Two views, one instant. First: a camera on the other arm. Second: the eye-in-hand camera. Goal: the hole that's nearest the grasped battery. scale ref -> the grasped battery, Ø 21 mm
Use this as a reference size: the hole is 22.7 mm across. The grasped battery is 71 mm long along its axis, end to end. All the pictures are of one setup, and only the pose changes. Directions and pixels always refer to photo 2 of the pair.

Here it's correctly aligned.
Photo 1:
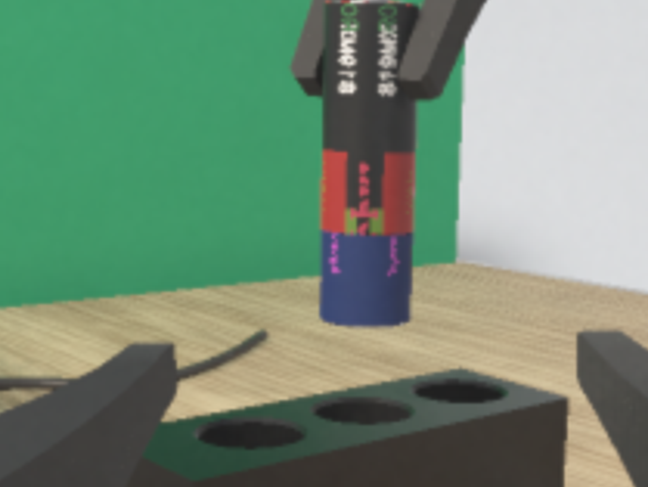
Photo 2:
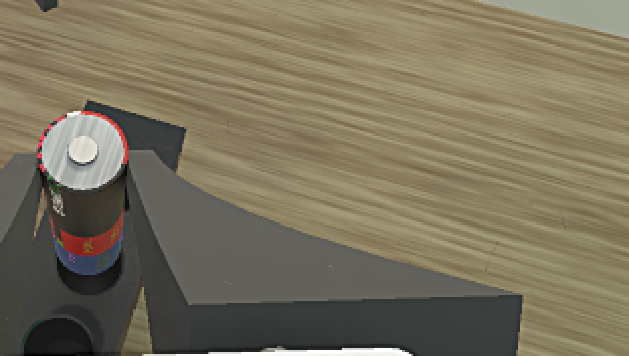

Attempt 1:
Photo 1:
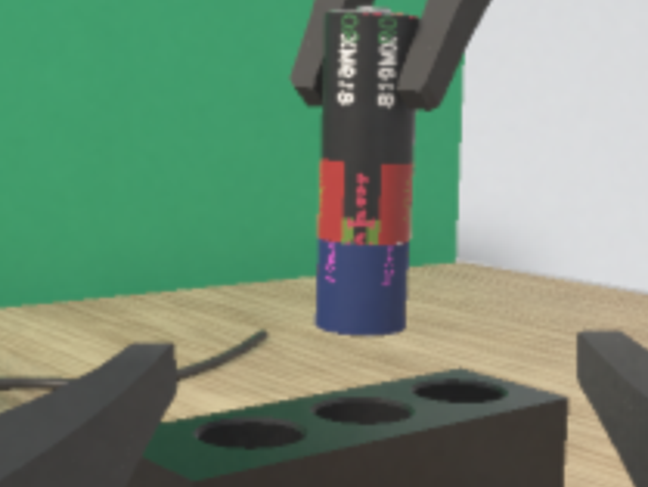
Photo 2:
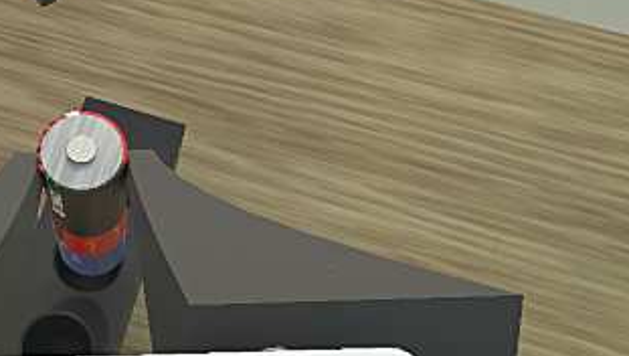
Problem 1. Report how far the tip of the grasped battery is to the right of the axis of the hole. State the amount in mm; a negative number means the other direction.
1.7

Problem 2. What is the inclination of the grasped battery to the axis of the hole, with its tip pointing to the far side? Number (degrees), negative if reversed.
-0.3

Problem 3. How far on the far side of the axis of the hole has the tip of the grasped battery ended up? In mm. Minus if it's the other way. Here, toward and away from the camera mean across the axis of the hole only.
-0.9
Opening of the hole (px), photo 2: (87, 258)

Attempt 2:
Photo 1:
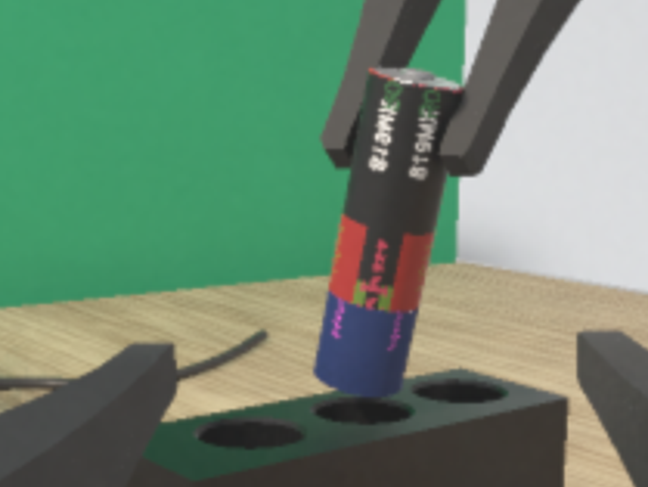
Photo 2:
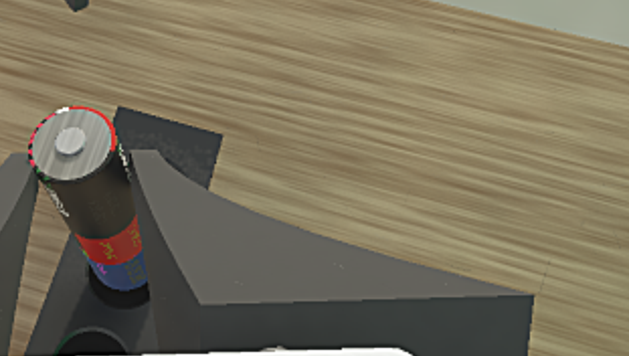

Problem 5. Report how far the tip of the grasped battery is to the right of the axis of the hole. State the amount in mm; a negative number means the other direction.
0.4

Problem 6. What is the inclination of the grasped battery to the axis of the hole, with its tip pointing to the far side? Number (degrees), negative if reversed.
-0.6

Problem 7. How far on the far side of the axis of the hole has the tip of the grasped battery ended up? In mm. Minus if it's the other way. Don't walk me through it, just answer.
1.8
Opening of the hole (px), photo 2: (123, 272)

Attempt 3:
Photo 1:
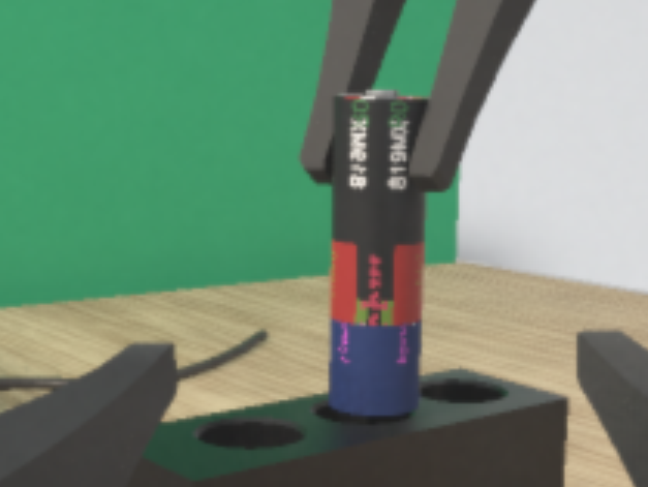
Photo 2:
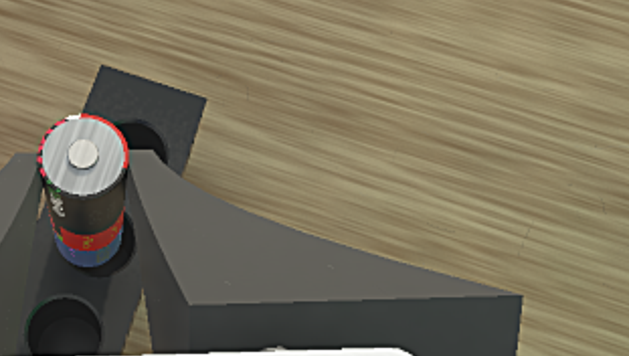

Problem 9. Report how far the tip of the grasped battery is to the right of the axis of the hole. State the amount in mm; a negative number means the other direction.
-3.5

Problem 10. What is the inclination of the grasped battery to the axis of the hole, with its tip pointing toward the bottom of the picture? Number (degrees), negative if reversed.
0.0

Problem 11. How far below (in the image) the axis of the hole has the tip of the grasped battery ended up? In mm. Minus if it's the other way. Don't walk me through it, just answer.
-1.1
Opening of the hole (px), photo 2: (99, 239)
